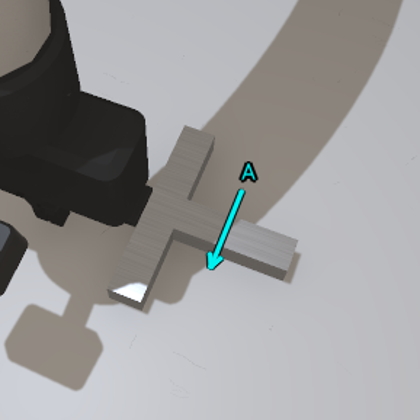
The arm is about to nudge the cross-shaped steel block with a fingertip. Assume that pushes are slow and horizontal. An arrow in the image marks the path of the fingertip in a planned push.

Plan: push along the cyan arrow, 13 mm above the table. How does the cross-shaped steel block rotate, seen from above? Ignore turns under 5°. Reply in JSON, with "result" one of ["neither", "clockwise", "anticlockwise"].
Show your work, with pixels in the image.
The push goes from [241, 191] to [210, 266].
In the image, it goes mostly down.
The center of mass is at [164, 213].
The push's line passes right of the center of mass.
Pushing down, right of the center of mass, turns it clockwise.
Answer: {"result": "clockwise"}
